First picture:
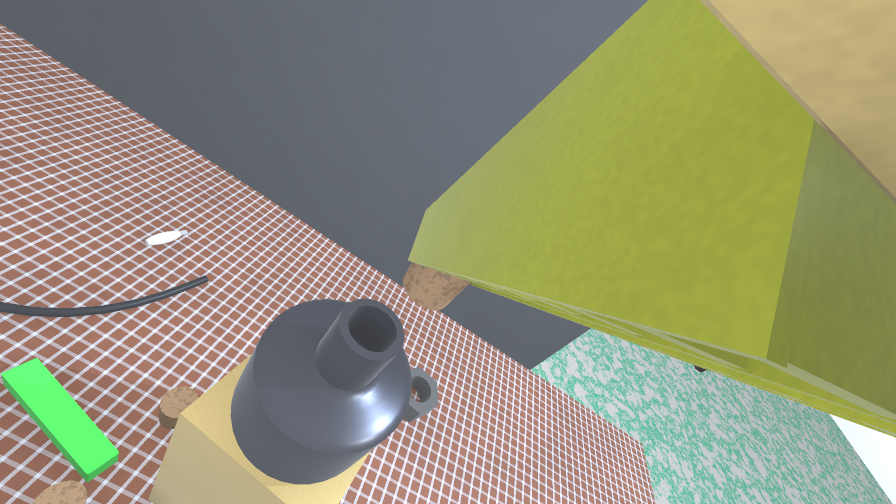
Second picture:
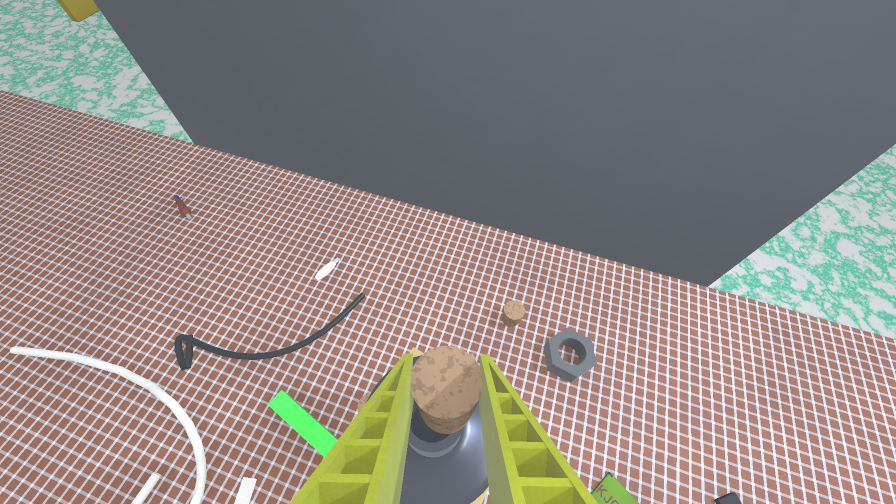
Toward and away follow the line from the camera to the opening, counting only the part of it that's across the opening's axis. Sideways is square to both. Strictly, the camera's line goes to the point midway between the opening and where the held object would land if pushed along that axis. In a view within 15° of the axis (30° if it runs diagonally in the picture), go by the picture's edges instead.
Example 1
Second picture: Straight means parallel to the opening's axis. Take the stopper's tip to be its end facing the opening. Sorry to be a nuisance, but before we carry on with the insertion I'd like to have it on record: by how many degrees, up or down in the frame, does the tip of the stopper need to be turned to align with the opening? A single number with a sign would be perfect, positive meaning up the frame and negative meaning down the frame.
+6°

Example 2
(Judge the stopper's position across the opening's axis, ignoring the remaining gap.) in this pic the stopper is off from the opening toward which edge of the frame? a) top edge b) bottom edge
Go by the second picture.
b

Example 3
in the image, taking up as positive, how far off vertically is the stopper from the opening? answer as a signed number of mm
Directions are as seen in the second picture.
-2.0 mm

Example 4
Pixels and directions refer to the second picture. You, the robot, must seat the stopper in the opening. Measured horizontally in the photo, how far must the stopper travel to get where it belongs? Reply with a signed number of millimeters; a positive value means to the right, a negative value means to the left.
-4.8 mm

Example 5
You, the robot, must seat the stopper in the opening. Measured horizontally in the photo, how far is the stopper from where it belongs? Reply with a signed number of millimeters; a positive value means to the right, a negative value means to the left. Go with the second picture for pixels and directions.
+4.8 mm
